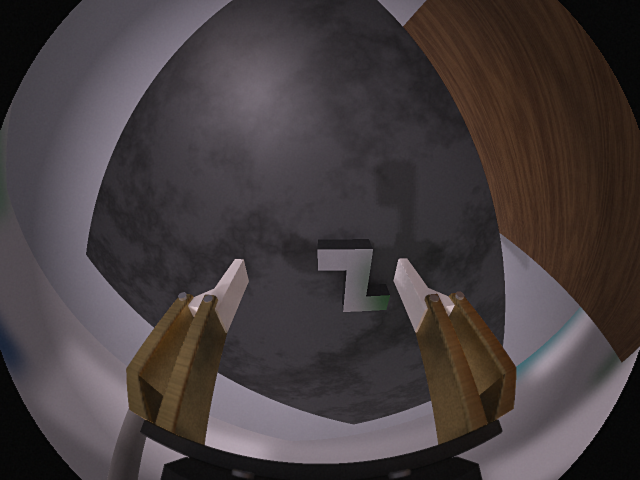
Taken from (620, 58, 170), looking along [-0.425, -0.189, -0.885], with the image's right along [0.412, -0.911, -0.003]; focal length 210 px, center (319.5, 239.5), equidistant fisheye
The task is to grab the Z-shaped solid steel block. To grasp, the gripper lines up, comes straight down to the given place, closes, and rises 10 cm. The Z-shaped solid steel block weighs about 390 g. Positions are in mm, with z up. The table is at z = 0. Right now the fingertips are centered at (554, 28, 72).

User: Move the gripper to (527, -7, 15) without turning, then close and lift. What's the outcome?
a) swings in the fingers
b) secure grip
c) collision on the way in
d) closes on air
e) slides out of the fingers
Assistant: b
